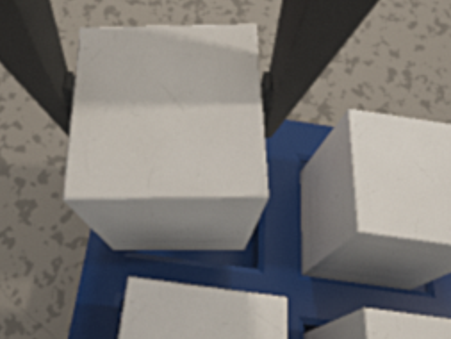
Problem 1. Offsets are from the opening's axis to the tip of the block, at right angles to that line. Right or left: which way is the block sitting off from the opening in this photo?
left
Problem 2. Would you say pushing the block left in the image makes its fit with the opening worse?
Yes
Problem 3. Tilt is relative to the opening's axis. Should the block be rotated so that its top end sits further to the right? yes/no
yes
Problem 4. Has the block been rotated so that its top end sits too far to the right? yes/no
no
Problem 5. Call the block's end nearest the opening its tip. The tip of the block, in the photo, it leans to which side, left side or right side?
right
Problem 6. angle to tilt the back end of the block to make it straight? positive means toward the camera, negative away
-9°
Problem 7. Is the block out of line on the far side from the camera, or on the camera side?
On the camera side, 6.1 mm.
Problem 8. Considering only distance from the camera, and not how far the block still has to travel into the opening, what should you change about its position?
Move it farther from the camera
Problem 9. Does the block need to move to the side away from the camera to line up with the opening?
Yes
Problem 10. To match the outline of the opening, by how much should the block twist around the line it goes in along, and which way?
Clockwise, 6°.
